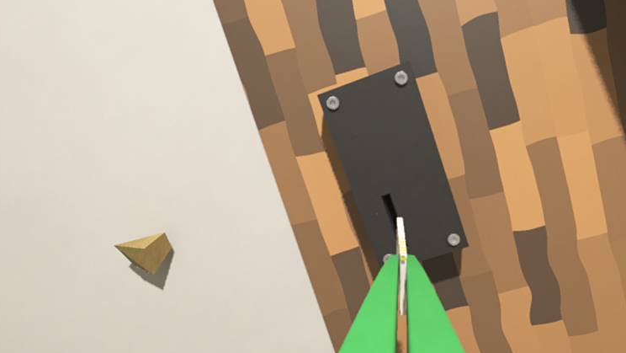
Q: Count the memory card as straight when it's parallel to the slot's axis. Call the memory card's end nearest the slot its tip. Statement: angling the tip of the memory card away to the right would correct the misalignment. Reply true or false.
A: true

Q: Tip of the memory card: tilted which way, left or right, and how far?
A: 3° to the left

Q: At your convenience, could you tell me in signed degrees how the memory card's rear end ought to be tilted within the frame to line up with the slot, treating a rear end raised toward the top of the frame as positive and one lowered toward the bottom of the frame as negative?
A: +9°

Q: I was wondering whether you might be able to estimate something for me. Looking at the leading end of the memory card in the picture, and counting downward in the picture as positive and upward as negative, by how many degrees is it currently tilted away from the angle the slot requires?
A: -9°

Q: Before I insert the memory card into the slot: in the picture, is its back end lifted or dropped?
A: Dropped

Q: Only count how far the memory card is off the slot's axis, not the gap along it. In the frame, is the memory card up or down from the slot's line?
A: It's down from the line in the frame.

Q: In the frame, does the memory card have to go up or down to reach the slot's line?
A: It has to go up in the frame.

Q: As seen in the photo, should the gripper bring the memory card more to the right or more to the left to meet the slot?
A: It should bring it more to the left.

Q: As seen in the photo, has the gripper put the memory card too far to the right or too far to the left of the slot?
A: It has put it too far to the right.

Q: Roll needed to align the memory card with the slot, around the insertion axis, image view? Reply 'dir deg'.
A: ccw 19

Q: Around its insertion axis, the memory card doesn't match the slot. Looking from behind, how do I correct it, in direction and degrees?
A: Counter-clockwise by 19°
